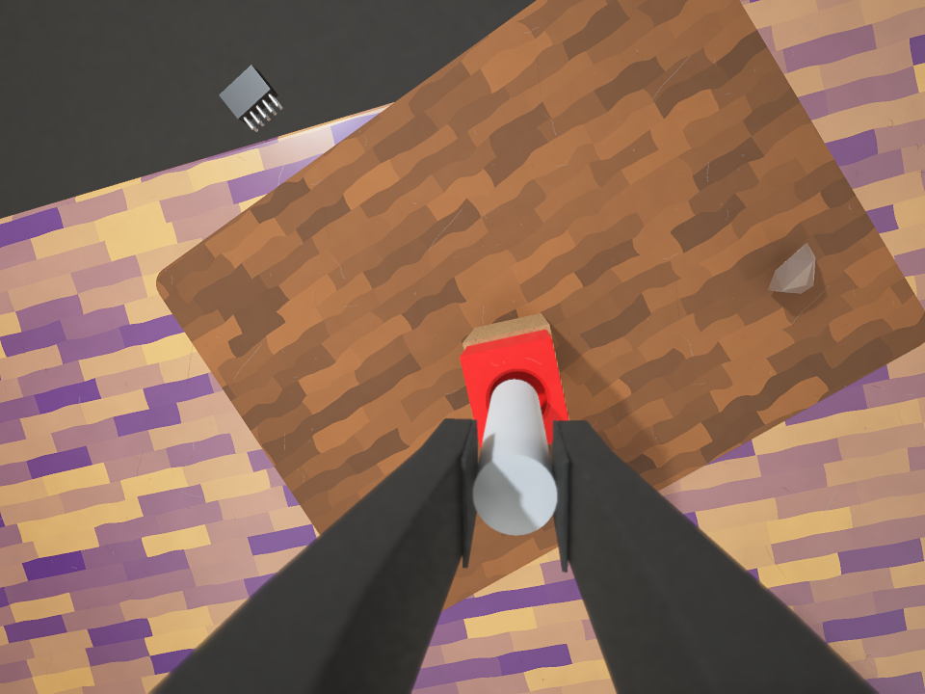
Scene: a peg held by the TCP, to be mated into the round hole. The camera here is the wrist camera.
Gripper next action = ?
It's lined up and straight, so slide it straight in.
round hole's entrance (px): (517, 400)
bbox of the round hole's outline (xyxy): [488, 371, 547, 429]
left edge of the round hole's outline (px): (488, 400)
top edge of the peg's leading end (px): (515, 379)
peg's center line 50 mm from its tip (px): (514, 439)
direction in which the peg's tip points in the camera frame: [0.10, -0.11, 0.99]
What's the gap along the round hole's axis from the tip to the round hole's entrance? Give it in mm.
Can't tell exactly from nearly end-on: about 0 to 21 mm. A look from the side would settle it.
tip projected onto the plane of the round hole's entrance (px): (514, 400)
